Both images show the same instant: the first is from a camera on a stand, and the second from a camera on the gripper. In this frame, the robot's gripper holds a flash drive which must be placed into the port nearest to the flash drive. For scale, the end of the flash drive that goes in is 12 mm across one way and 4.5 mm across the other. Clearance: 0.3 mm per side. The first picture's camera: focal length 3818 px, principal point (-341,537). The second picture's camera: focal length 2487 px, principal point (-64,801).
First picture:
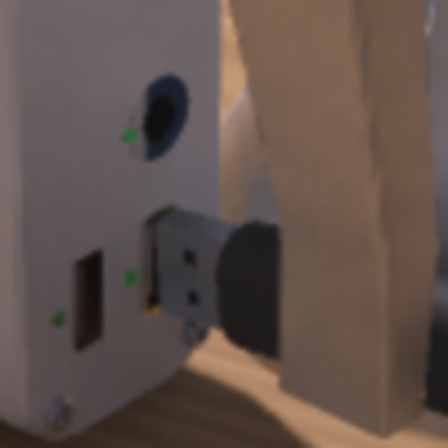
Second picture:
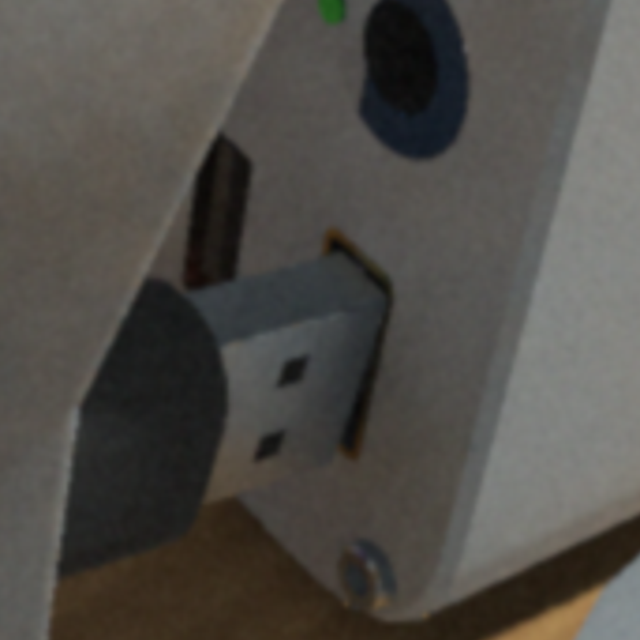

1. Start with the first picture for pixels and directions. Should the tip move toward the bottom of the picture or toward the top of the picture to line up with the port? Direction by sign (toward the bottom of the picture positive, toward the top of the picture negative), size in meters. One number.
0.0005

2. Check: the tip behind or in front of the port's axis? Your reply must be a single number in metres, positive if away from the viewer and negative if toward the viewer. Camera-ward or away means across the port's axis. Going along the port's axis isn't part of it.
0.0005

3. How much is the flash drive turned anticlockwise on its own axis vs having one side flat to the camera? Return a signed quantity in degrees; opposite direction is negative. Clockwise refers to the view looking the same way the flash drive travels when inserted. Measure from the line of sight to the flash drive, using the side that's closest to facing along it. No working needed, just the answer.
33

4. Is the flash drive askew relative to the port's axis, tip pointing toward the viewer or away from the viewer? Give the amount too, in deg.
away, 5 deg

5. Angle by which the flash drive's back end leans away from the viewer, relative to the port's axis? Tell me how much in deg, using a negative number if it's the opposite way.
-5

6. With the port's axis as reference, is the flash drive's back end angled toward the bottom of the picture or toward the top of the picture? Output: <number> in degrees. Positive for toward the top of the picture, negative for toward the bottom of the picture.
5
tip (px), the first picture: (169,259)
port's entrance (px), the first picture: (159,259)
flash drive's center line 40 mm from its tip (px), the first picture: (435,342)
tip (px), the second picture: (338,359)
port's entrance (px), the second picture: (343,347)
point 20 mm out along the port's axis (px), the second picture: (46,473)
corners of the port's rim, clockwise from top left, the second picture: (332,232), (389,284), (353,456), (300,404)
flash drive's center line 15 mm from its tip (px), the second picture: (118,424)
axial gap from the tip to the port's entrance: 0.0009 m
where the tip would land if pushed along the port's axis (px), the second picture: (351,354)
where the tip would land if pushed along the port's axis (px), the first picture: (163,257)
